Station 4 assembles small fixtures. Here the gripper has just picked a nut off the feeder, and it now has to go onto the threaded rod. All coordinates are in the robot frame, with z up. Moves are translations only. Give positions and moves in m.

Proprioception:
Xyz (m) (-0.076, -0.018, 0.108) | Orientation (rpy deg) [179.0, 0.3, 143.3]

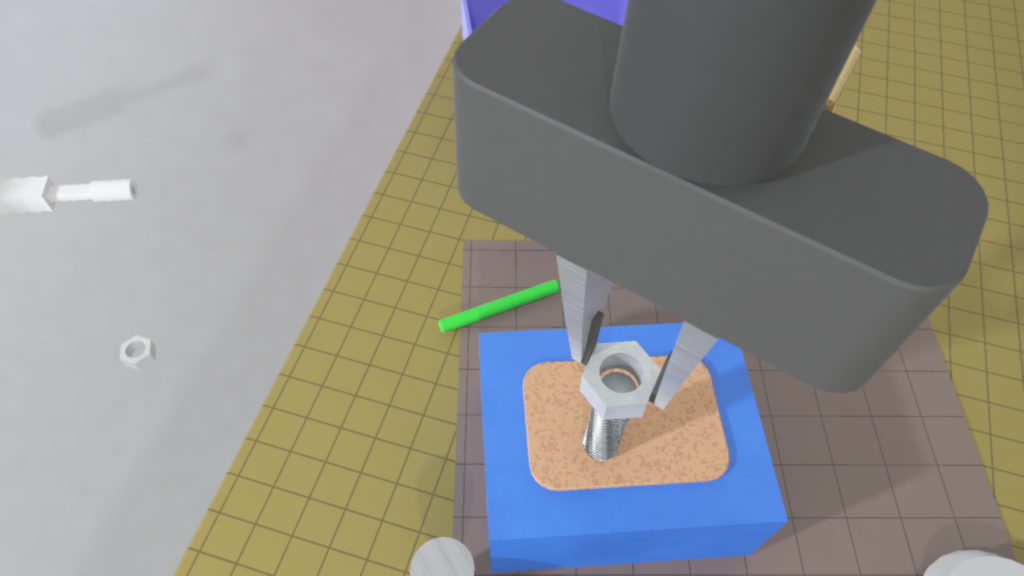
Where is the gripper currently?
(-0.076, -0.018, 0.108)
